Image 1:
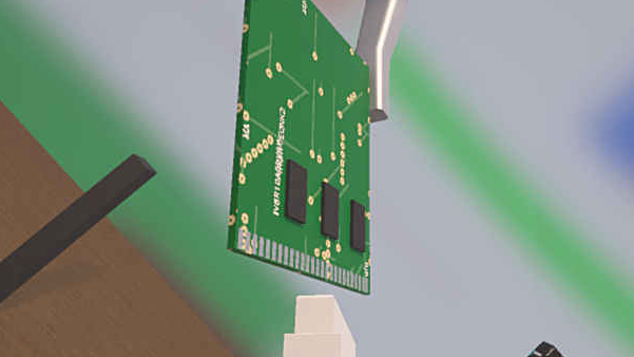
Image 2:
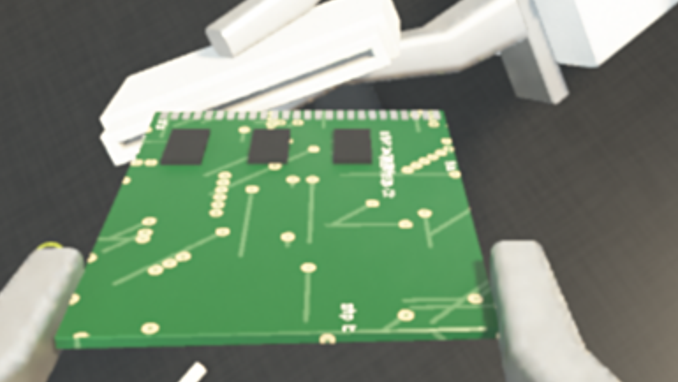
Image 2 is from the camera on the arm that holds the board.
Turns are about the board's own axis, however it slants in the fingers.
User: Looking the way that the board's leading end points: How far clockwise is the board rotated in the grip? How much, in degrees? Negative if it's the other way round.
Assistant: 2
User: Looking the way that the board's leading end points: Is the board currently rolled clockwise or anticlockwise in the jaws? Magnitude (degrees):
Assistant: Clockwise, 2°
